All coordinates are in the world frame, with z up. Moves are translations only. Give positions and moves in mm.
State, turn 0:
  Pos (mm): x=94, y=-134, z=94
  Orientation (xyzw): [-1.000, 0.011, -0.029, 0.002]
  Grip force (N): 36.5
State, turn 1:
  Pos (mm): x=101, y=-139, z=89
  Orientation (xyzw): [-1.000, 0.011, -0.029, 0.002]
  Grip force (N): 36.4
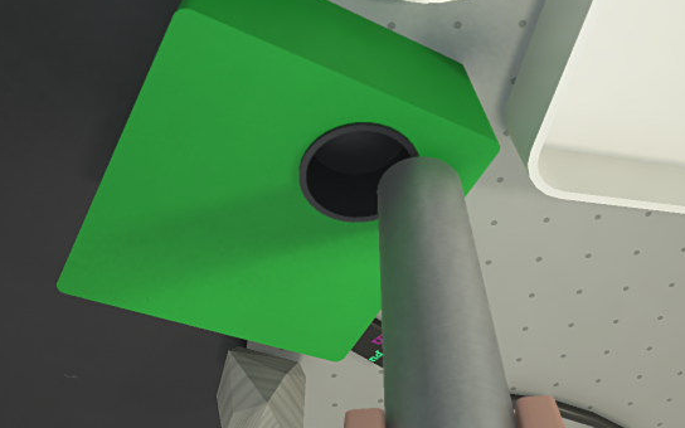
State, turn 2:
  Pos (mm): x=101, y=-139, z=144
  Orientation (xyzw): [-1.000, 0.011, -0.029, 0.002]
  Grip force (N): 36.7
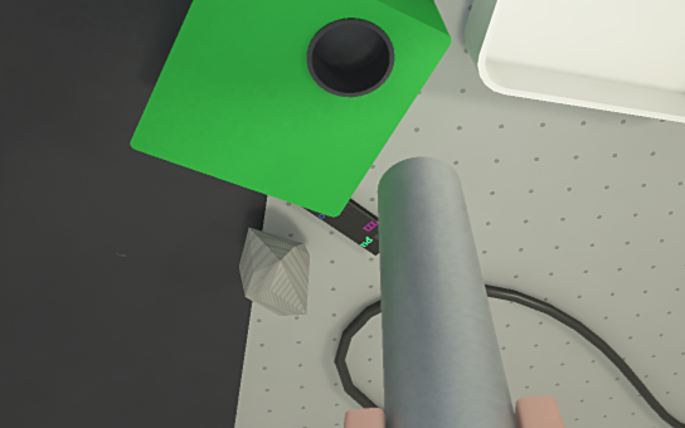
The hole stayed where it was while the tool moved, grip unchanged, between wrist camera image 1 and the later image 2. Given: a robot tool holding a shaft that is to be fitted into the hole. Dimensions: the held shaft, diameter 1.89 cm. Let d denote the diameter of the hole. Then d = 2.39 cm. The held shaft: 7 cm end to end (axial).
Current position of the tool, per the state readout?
x=101, y=-139, z=144

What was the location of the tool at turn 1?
x=101, y=-139, z=89

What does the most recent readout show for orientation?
[-1.000, 0.011, -0.029, 0.002]
